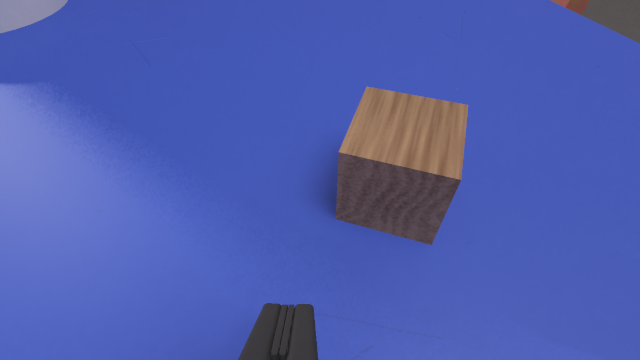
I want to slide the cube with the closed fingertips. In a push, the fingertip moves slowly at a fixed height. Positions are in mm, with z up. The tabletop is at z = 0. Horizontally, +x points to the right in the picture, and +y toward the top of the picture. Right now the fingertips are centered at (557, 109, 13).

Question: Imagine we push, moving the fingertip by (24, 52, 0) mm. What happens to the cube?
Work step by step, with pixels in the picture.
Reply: The push goes from (288, 332) to (362, 182).
In the picture, it goes mostly up.
The center of mass is at (398, 165). Projected to the push's height, it's at (396, 173).
The push's line passes left of the center of mass.
Pushing up, left of the center of mass, turns it clockwise.
Answer: It slides, and turns clockwise by about 15° (seen from above).

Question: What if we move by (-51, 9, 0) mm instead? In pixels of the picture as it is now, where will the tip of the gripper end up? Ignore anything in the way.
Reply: (111, 300)

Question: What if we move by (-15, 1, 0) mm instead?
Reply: (234, 328)

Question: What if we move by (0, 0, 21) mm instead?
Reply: (281, 302)
